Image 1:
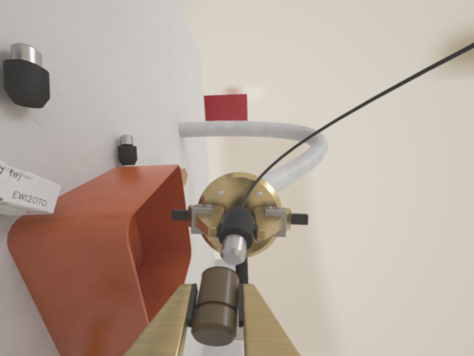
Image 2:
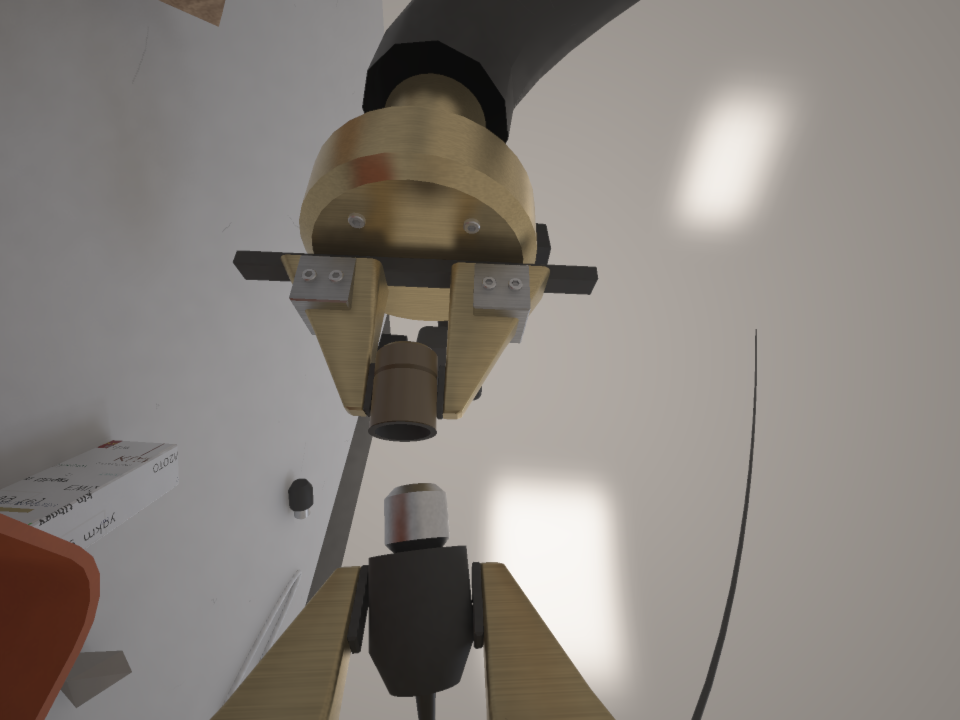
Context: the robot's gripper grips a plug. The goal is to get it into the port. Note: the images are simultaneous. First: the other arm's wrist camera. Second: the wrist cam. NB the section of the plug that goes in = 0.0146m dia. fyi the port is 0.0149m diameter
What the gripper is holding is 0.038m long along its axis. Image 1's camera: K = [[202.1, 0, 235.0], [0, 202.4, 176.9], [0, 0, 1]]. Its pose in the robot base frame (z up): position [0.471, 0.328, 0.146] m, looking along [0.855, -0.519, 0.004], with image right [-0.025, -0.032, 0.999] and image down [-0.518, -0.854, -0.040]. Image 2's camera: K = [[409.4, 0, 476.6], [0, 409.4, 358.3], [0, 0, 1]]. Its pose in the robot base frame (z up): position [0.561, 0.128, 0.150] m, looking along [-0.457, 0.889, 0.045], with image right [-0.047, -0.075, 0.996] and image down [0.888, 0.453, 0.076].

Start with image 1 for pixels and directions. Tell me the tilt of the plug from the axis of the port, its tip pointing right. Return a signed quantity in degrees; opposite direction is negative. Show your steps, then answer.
Tip at [231, 259]
30 mm back along its center line: [238, 221]
If it were straight, that would be at [234, 221]
The difference has a component of 4.0 px right
At about 1.45 px/mm, that's 4.0 / 1.45 = 2.8 mm
Its rear end leans asin(2.8 / 30) = 5° that way, so its tip points left
Answer: -5
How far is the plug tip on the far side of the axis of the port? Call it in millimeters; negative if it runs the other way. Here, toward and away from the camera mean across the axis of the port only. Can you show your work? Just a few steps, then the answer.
Image 1: tip at [231, 259], port at [220, 278]
Image 2: tip at [415, 487], port at [402, 432]
Let g be the gap along the axis, d the offset away from image 1's camera, and s the offset to the right in image 1
s ≈ 5.0 mm
In image 1 it looks 10.0 mm out along the axis: 0.85 g - 0.53 d + 0.01 s = 10.0
In image 2 it looks 12.8 mm out along the axis: 0.96 g - 0.28 d - 0.06 s = 12.8
Solving: g = 15.4 mm, d = 5.8 mm
Answer: 5.8
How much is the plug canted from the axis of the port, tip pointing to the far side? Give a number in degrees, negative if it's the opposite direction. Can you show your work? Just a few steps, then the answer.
Tip at [231, 259]
30 mm back along its center line: [238, 221]
If it were straight, that would be at [234, 221]
The difference has a component of 0.4 px to the near side
At about 1.07 px/mm, that's 0.4 / 1.07 = 0.4 mm
Its rear end leans asin(0.4 / 30) = 1° that way, so its tip points to the far side
Answer: 1
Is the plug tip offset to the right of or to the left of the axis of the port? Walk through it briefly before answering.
Tip at [231, 259], port at [220, 278]
Gap along the axis ≈ 15.5 mm
Pushed straight in, it lands at [229, 286]
Its miss has a component of 10.3 px right
Scale that way ≈ 2.04 px/mm
Offset = 10.3 / 2.04 = 5.0 mm
Answer: Right
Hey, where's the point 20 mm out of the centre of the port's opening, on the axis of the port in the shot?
[224, 244]
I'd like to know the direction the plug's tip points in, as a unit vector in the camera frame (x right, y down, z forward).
[-0.14, 0.52, -0.84]
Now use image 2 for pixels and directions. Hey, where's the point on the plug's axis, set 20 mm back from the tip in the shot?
[419, 582]
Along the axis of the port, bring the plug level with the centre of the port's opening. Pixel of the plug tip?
[417, 424]
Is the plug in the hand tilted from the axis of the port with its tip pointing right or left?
Left
